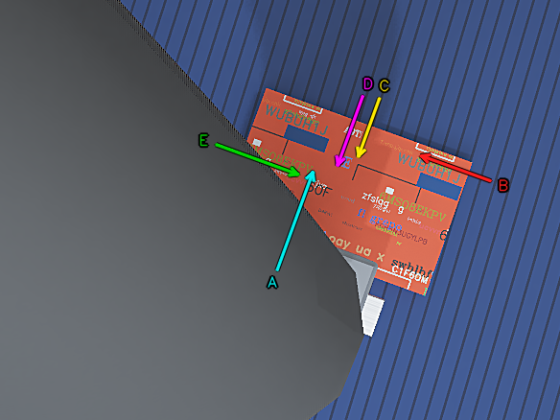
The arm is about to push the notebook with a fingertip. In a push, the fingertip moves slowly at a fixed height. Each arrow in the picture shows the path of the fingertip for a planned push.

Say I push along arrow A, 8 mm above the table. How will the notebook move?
It slides, and turns clockwise by about 25° (seen from above).
